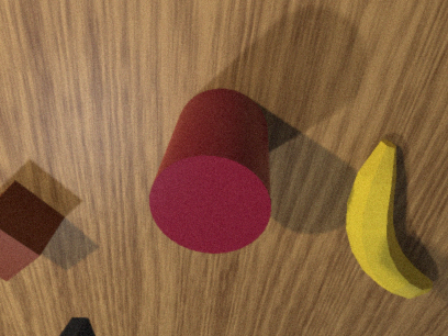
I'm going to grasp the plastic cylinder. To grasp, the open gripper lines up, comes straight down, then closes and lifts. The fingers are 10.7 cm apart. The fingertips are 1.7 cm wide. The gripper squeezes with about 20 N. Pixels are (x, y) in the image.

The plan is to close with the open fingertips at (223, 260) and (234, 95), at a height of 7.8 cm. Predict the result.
It's held firmly, and lifts cleanly.
